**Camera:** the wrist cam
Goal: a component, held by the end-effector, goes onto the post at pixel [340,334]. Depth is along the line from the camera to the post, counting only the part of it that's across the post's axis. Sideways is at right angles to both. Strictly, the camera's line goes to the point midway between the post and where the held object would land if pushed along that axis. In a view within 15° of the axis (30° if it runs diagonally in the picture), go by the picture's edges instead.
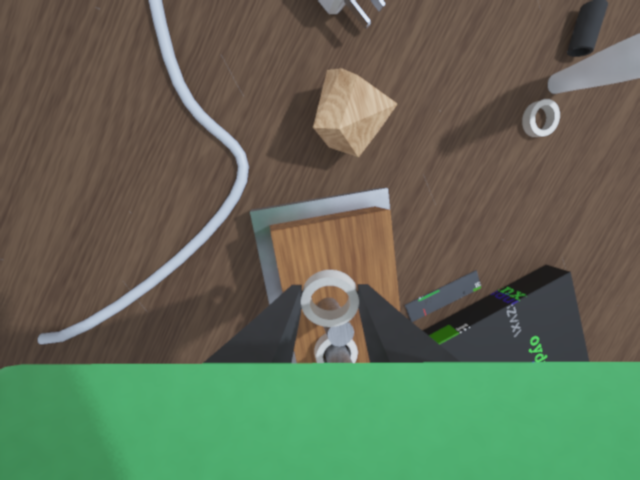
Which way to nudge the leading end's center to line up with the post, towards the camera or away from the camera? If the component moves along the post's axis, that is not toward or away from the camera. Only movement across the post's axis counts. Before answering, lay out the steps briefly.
Leading end at [329, 294], post at [340, 334]
Gap along the axis ≈ 5.5 mm
Pushed straight on, it lands at [327, 290]
Its miss has a component of 45.0 px towards the camera
Scale that way ≈ 1.85 px/mm
Offset = 45.0 / 1.85 = 24.3 mm
Answer: Away

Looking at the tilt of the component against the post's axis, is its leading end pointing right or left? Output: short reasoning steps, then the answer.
Leading end at [329, 294]
10 mm back along its center line: [329, 306]
If it were straight, that would be at [334, 302]
The difference has a component of 6.1 px left
At about 2.34 px/mm, that's 6.1 / 2.34 = 2.6 mm
Its back end leans asin(2.6 / 10) = 15° that way, so its leading end points right
Answer: Right
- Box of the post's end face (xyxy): [327, 321, 353, 346]
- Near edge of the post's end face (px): [335, 323]
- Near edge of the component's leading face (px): [317, 272]
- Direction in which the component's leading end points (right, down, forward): [0.01, -0.37, 0.93]
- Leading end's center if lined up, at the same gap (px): [343, 339]
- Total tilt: 15 degrees
